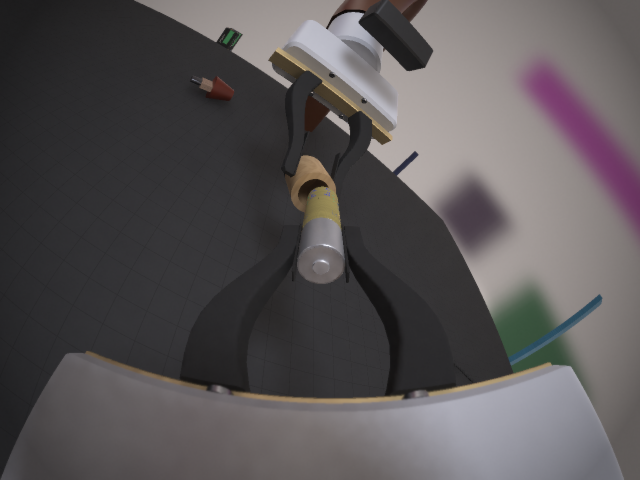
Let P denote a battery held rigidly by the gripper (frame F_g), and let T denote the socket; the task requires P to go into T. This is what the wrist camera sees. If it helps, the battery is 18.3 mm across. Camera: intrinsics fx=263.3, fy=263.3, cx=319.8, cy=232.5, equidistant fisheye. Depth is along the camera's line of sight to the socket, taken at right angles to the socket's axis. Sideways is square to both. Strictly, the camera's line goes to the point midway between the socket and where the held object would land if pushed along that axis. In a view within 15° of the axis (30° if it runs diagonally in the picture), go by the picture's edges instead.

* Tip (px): (322,201)
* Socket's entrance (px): (313,193)
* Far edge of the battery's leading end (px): (328,214)
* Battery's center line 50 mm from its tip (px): (321,245)
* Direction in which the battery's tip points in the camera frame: [0.02, -0.48, 0.88]
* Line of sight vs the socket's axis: 30 deg
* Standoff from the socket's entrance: 3.1 mm
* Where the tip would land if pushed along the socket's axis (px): (321,198)
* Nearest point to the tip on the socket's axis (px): (315,196)

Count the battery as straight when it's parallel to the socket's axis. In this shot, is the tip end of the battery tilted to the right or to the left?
It's tilted to the right.

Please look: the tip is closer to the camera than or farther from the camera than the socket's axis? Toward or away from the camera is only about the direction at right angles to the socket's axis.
Farther

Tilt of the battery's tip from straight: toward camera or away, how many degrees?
Away, 13°

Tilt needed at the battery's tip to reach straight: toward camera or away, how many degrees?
Toward, 13°
